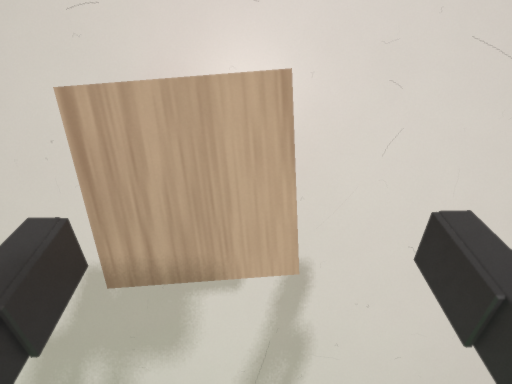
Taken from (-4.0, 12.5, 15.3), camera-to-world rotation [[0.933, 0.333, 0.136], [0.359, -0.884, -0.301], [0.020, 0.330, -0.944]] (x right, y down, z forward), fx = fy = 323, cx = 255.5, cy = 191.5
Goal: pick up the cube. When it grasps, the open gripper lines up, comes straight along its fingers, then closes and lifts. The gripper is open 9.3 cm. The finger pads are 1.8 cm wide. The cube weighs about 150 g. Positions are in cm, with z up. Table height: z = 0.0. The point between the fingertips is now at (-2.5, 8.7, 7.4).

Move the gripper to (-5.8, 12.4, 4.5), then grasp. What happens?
It's held firmly, and lifts cleanly.
